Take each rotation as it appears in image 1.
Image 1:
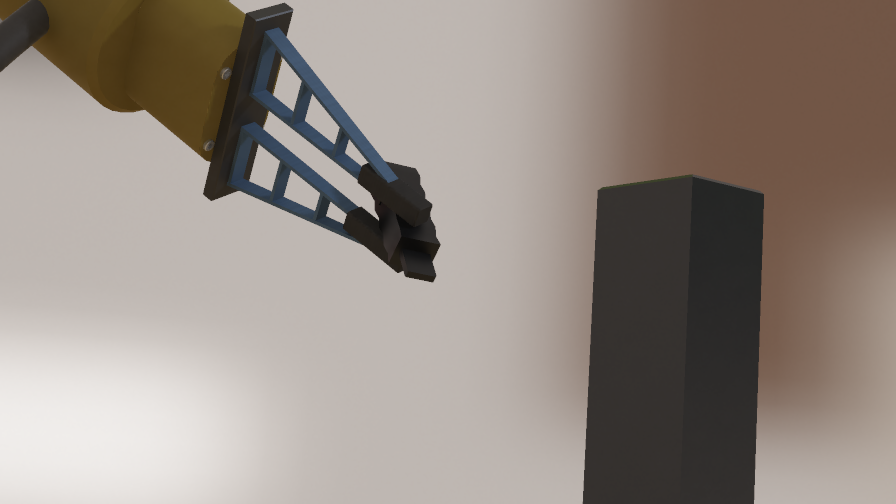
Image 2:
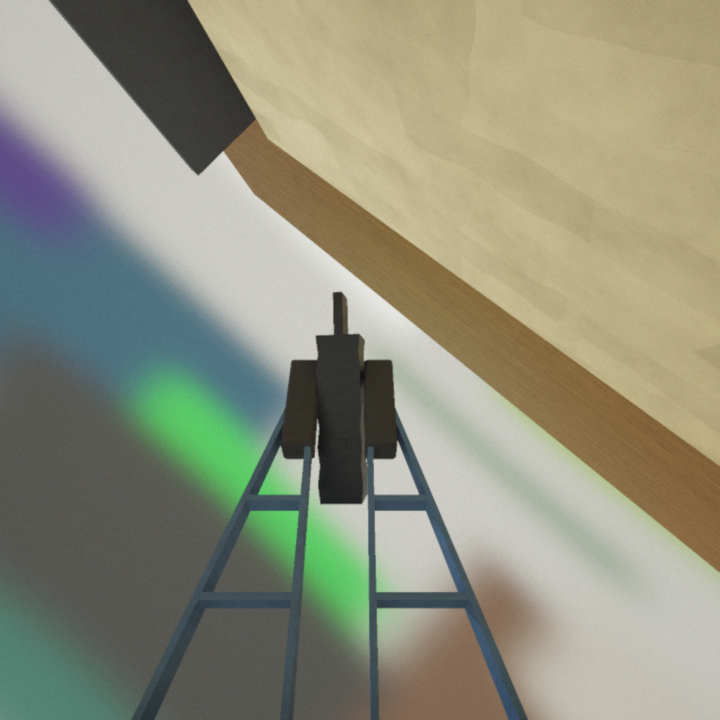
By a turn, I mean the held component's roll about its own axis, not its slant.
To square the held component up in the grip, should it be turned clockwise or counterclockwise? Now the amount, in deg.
Counterclockwise, 7°
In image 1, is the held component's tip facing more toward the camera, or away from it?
Toward
